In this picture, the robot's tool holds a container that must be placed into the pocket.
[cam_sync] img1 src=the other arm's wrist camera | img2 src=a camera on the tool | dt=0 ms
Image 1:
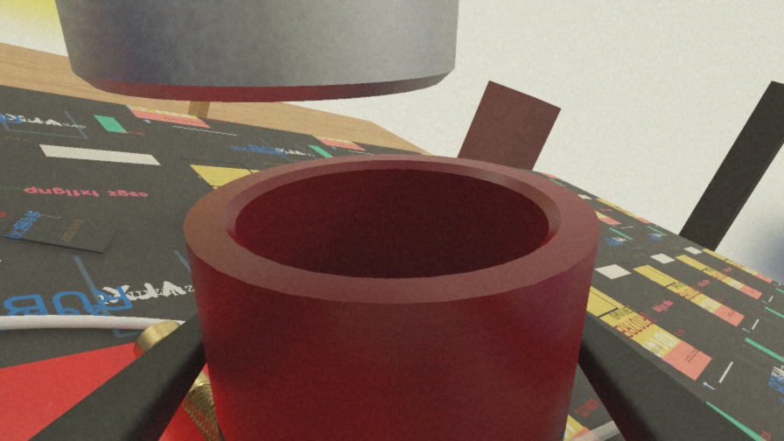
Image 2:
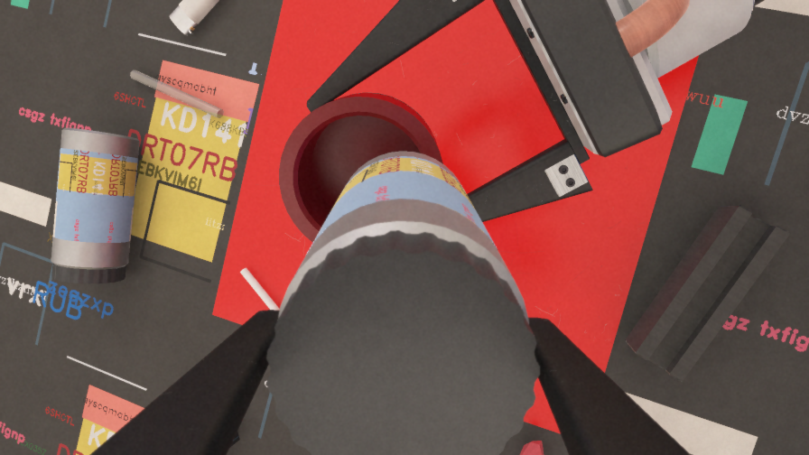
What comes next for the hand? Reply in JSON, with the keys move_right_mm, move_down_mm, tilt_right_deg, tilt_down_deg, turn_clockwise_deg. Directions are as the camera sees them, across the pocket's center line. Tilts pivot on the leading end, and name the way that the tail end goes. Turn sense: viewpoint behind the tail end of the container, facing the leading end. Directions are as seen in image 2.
{"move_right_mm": -20.7, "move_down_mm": -8.9, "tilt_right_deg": -1, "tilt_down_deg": 1, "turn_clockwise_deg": 0}
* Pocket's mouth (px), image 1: [391, 200]
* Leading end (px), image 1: [279, 75]
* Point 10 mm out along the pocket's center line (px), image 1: [391, 153]
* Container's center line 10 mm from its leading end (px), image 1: [274, 9]
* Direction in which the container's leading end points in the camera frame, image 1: [-0.01, 0.92, 0.39]
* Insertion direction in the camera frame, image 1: [0.00, 0.93, 0.37]
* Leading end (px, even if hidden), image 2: [403, 215]
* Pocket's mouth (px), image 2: [361, 182]
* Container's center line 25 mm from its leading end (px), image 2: [403, 231]
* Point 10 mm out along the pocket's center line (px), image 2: [359, 187]
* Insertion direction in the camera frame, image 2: [0.01, -0.30, 0.95]
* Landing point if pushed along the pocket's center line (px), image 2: [404, 200]
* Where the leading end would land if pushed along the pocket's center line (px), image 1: [291, 224]
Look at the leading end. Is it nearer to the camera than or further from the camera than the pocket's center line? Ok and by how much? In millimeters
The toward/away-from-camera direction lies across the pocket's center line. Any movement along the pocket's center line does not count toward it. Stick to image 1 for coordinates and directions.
Nearer, 10.9 mm
